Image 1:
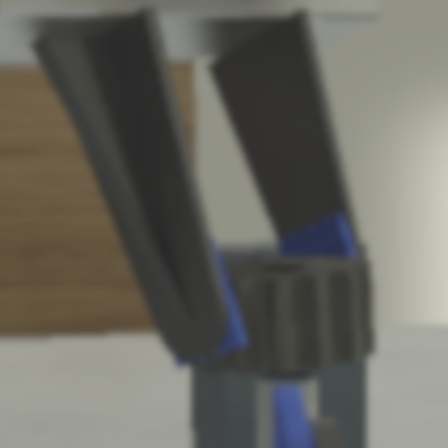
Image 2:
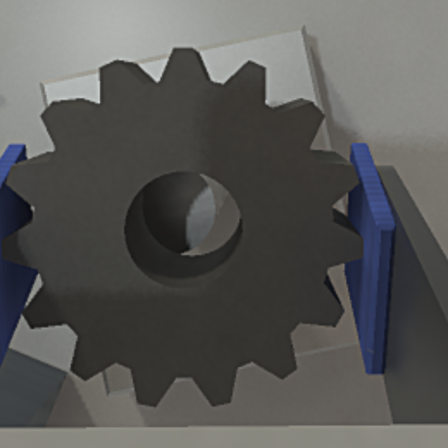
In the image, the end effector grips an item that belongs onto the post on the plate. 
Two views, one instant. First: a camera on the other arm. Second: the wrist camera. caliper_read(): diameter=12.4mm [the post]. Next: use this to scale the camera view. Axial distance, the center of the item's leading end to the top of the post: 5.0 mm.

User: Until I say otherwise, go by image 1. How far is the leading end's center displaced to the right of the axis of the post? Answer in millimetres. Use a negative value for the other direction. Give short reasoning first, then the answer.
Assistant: Leading end at (279, 355), post at (286, 376)
Gap along the axis ≈ 5.0 mm
Pushed straight on, it lands at (279, 379)
Its miss has a component of 7.5 px to the left
Scale that way ≈ 4.98 px/mm
Offset = 7.5 / 4.98 = 1.5 mm
Answer: -1.5
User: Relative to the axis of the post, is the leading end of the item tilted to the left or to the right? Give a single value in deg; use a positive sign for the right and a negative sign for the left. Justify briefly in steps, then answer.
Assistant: Leading end at (279, 355)
10 mm back along its center line: (276, 305)
If it were straight, that would be at (278, 305)
The difference has a component of 2.5 px to the left
At about 5.05 px/mm, that's 2.5 / 5.05 = 0.5 mm
Its tail end leans asin(0.5 / 10) = 3° that way, so its leading end points to the right
Answer: 3
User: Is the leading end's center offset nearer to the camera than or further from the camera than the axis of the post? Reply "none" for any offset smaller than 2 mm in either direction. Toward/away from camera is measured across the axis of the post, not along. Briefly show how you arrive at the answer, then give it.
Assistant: Leading end at (279, 355), post at (286, 376)
Gap along the axis ≈ 5.0 mm
Pushed straight on, it lands at (279, 379)
Its miss has a component of 3.2 px nearer to the camera
Scale that way ≈ 0.96 px/mm
Offset = 3.2 / 0.96 = 3.3 mm
Answer: Nearer
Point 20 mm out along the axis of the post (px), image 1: (286, 277)
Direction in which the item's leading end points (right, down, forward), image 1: [0.07, 0.98, 0.17]
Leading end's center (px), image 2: (192, 206)
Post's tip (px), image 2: (168, 208)
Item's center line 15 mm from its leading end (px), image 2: (184, 226)
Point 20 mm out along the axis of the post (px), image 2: (147, 229)
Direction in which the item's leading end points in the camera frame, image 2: [-0.02, -0.05, 1.00]
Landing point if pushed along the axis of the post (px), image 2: (195, 202)
